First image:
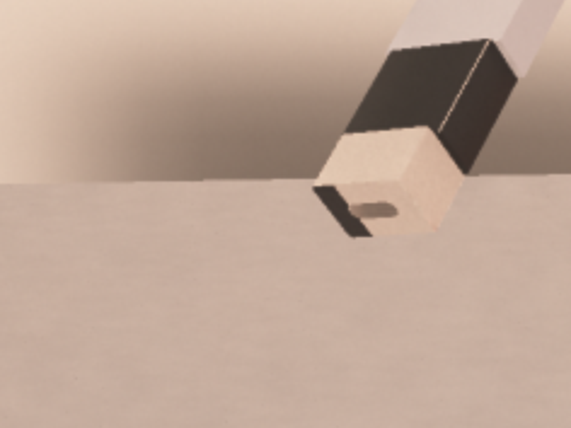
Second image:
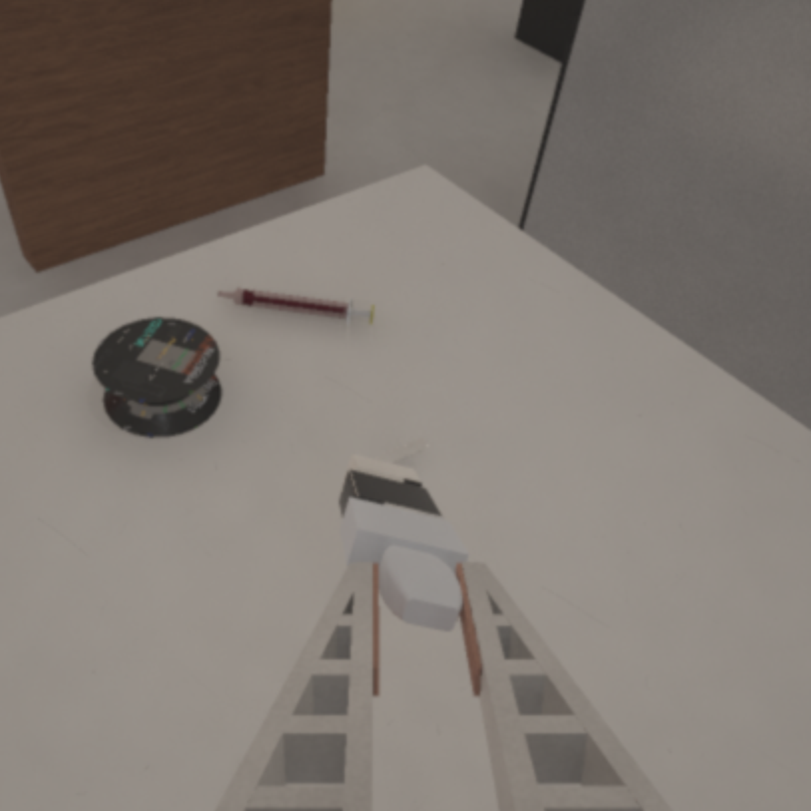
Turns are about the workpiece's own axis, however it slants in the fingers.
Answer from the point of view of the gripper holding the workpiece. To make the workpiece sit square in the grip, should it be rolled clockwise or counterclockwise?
counterclockwise
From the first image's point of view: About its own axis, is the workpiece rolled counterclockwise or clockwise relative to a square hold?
counterclockwise
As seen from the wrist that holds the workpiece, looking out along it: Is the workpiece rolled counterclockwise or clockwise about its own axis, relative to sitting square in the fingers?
clockwise
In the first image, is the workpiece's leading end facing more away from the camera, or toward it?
toward
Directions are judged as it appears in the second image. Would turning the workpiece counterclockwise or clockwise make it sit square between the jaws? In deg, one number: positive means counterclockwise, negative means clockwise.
16
